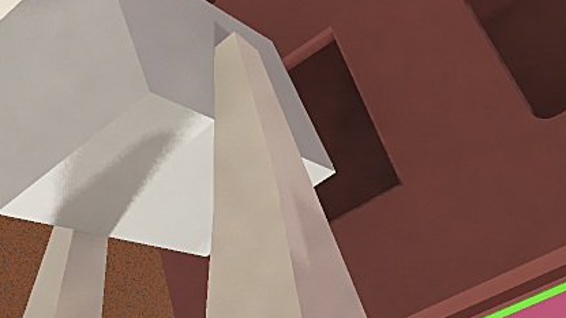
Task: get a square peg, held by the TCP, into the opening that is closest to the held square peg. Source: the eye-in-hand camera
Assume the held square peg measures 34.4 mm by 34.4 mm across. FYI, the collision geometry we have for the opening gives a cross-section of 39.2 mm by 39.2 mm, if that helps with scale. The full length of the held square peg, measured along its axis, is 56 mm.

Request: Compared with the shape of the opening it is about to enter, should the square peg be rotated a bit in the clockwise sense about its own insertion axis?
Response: Yes

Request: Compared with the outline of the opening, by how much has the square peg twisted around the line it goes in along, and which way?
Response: Anticlockwise, 4°.

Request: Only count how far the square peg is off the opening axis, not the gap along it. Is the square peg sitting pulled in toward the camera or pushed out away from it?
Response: Pushed out away from the camera, 4.3 mm.

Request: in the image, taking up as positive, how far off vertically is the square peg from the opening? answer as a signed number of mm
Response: -4.2 mm

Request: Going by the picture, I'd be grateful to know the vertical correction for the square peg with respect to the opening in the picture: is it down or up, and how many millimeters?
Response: Up, 4.2 mm
